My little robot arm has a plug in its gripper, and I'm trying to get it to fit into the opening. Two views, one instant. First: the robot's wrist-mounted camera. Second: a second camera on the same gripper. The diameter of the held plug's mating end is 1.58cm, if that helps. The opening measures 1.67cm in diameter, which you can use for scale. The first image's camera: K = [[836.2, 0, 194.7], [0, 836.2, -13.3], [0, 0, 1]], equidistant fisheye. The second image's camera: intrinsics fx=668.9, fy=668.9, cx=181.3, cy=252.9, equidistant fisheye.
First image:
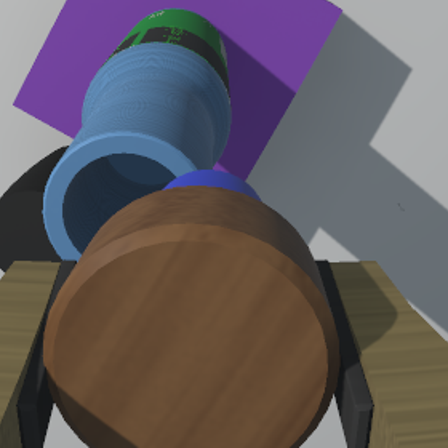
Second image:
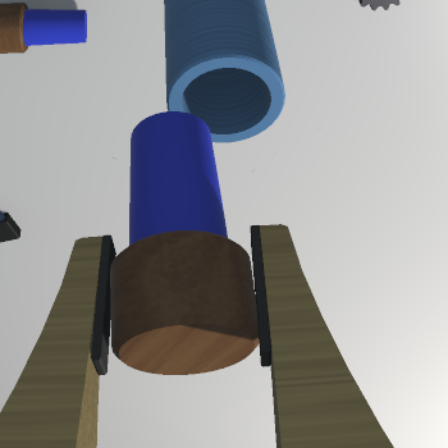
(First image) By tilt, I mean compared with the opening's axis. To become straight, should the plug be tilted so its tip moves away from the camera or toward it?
It should be tilted so its tip moves toward the camera.

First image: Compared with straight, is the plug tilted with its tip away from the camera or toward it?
It's tilted with its tip away from the camera.

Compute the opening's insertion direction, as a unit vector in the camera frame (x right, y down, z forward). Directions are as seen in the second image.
[-0.03, -0.82, 0.58]

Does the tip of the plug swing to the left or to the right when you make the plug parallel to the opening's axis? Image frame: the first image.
left

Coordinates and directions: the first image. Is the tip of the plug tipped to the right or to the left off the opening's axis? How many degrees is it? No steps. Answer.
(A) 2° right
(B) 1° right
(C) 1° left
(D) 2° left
A

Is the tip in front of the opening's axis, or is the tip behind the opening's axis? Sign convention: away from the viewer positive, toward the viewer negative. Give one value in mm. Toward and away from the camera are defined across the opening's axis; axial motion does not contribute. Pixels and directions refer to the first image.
-3

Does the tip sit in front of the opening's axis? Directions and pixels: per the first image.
yes

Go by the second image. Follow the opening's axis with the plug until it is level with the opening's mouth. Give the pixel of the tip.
x=170, y=111

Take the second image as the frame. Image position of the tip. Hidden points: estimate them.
x=170, y=138

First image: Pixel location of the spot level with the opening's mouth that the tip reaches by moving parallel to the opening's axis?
x=208, y=208

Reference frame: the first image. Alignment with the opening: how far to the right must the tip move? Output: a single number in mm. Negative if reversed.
-10

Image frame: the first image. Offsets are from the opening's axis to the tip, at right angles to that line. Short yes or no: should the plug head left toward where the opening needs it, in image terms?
Yes

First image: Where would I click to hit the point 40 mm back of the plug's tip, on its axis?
x=189, y=365

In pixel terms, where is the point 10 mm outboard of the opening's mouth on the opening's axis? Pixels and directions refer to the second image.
x=230, y=140

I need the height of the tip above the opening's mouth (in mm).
7 mm

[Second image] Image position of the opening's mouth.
x=226, y=102

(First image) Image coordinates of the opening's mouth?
x=126, y=215

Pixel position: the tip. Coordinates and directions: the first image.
x=208, y=227
